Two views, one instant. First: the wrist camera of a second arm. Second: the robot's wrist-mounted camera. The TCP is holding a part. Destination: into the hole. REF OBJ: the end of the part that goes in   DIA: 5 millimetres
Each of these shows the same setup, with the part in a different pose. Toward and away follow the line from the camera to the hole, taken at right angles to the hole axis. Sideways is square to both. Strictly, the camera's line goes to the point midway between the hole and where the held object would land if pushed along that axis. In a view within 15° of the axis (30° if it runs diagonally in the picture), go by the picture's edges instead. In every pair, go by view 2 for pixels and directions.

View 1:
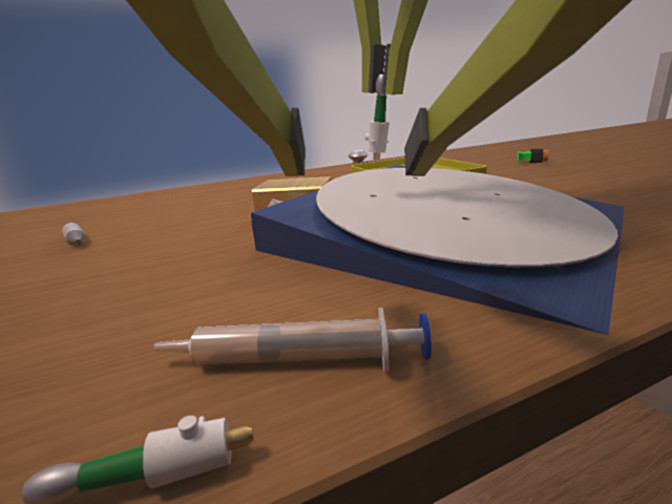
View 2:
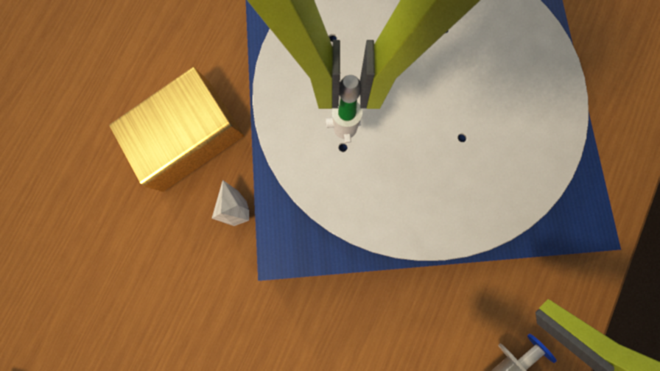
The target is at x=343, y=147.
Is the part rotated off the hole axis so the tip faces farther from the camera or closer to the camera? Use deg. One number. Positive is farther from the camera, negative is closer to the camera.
0

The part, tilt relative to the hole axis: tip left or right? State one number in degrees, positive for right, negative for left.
0
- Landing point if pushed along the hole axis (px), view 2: x=343, y=147
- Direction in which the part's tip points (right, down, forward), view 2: [0.00, 0.20, 0.98]

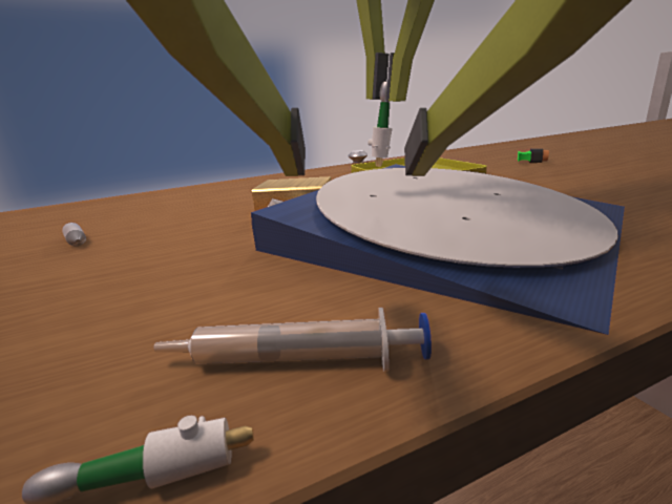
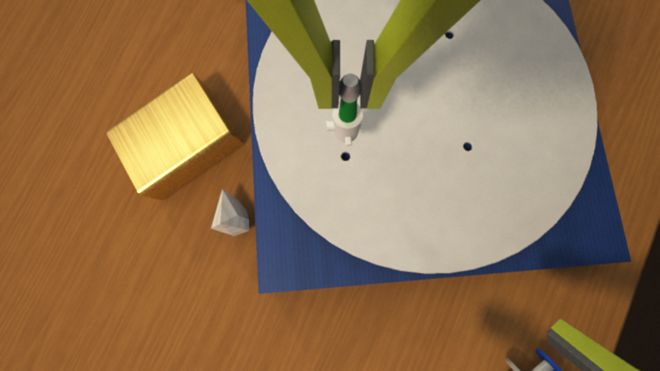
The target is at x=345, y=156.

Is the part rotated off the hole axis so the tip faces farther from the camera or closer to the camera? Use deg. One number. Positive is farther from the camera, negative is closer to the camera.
-3

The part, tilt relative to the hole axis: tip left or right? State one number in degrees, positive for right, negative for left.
1
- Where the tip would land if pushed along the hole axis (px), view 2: x=344, y=149
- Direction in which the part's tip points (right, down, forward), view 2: [0.01, 0.25, 0.97]

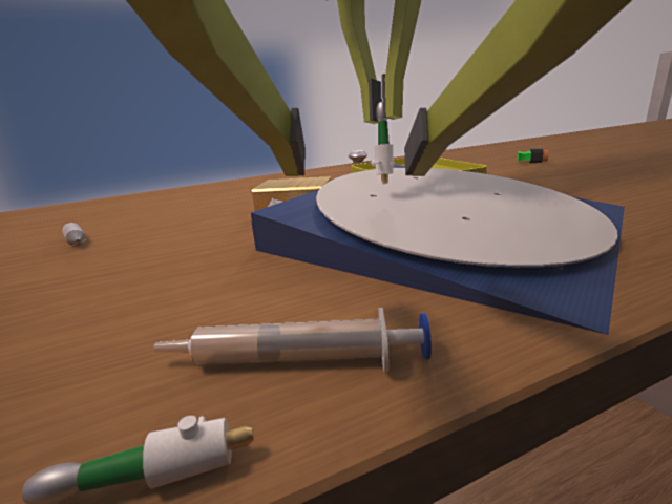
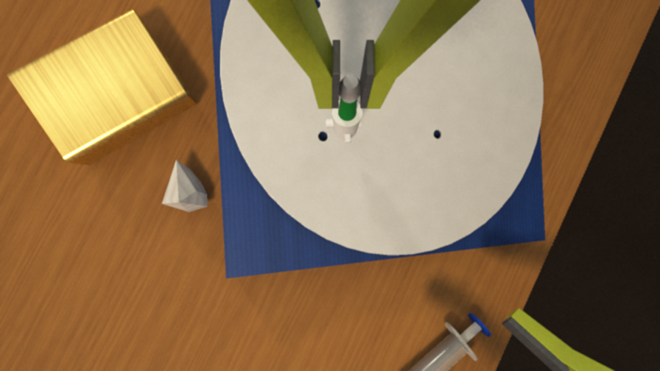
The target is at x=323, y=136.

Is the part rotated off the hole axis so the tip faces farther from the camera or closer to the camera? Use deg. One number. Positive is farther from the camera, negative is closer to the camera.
10

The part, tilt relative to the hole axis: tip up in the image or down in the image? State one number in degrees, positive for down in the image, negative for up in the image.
17
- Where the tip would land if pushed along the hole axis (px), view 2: x=338, y=135
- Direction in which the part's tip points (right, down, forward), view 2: [0.00, 0.20, 0.98]

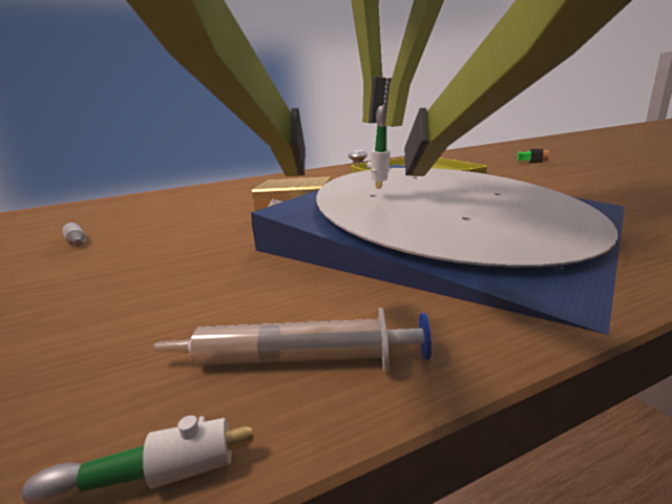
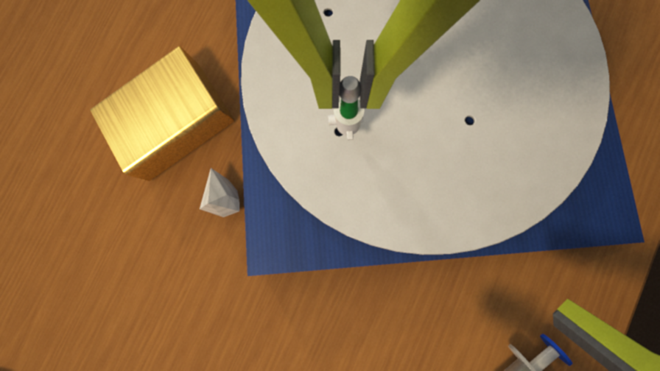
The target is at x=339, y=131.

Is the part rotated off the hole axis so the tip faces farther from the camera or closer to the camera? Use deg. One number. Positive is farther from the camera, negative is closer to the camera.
2

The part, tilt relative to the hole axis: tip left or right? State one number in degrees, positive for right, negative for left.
1
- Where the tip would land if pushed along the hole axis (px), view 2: x=347, y=132
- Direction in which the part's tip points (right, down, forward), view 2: [0.04, 0.15, 0.99]

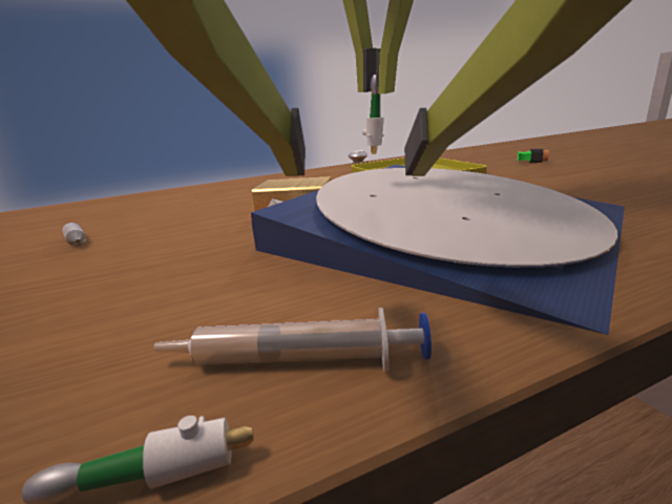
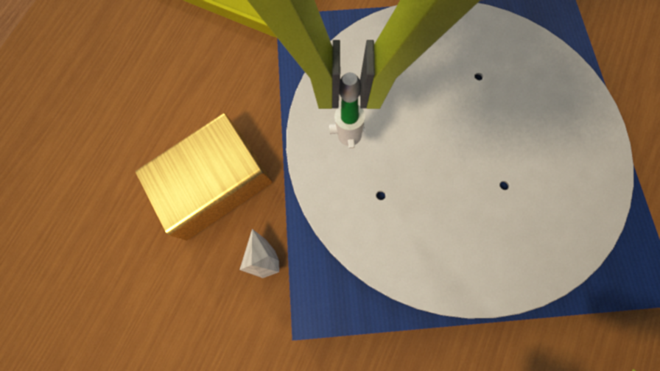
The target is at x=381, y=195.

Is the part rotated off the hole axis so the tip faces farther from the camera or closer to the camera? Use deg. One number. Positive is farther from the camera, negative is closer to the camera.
1

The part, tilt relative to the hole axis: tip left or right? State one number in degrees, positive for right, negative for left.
3
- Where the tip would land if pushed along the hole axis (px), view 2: x=347, y=158
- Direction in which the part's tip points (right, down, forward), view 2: [0.05, 0.30, 0.95]
